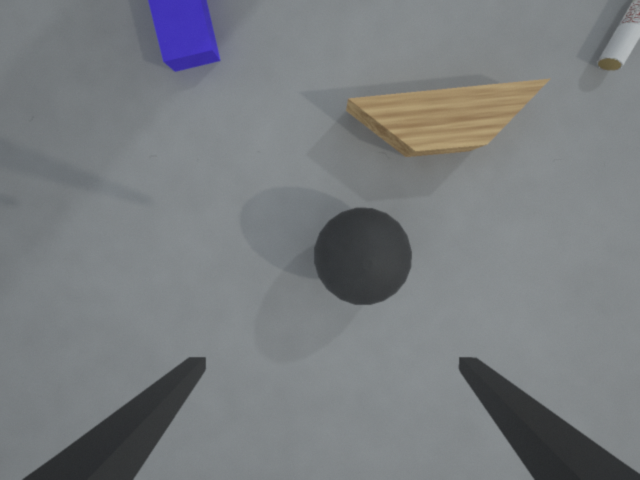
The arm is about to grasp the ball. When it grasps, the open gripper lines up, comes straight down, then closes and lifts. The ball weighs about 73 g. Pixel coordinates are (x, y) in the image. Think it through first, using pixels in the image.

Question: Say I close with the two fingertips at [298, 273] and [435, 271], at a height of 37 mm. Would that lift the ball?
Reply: Way in: clear.
The fingers overlap it by 24 mm from their tips.
Width at the pads: 57 mm
Once gripped, the pads press on it about 20° from head-on.
Weight: about 73 g
Center of mass: [362, 256], 10 mm horizontally from the middle of where it's gripped
The pads can hold that.
Answer: Yes
